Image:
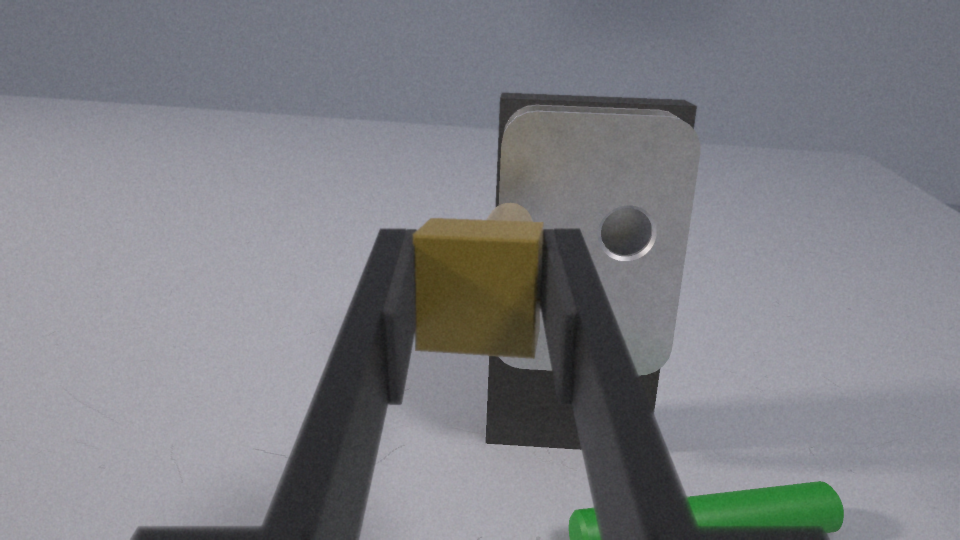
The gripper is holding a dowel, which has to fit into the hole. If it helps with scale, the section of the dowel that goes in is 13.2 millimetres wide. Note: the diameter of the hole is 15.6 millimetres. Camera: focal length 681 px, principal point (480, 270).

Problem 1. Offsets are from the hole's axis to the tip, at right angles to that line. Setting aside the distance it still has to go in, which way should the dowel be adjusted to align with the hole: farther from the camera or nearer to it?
Farther
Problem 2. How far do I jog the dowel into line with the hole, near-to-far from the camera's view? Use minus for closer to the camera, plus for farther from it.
+14.8 mm
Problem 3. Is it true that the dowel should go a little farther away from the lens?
Yes
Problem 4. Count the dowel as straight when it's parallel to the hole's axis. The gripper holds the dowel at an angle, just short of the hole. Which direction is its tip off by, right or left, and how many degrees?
Right, 4 degrees
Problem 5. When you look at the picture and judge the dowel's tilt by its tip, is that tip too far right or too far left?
The tip is too far right.
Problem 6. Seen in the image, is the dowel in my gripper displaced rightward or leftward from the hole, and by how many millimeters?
Leftward, 32.9 mm
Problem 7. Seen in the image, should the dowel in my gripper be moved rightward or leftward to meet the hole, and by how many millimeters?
Rightward, 32.9 mm
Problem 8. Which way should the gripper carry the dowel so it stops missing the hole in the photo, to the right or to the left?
It should carry it to the right.
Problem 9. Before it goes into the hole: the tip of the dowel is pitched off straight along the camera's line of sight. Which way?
Away from the lens
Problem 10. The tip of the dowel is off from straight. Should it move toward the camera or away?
toward
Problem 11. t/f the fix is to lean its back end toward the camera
false
